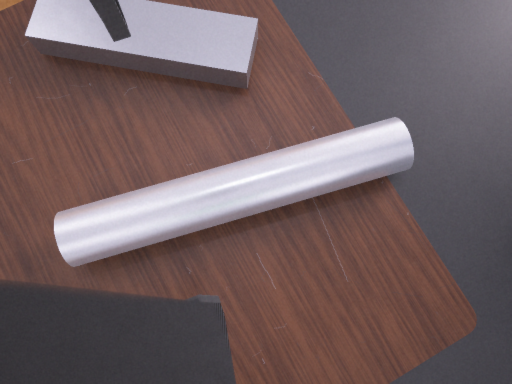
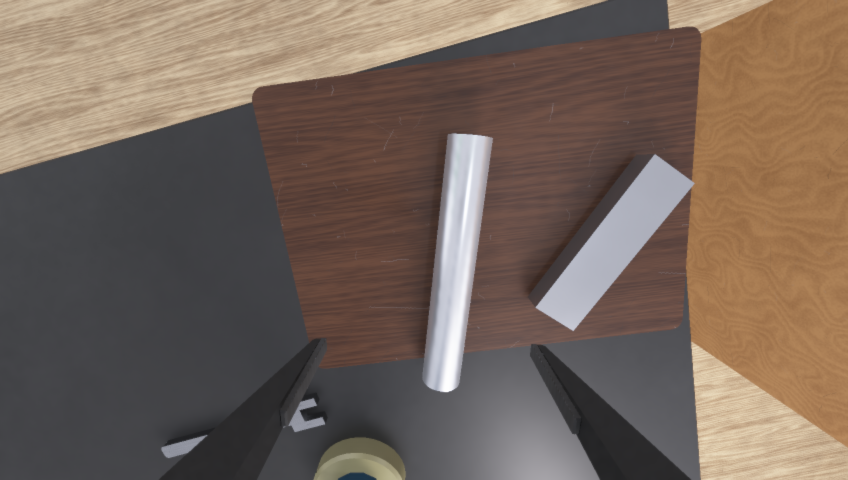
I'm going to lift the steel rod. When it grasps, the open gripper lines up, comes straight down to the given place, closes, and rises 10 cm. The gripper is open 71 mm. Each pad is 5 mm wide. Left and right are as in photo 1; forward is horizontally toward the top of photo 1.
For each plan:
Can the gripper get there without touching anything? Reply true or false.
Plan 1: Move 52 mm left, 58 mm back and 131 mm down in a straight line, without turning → true
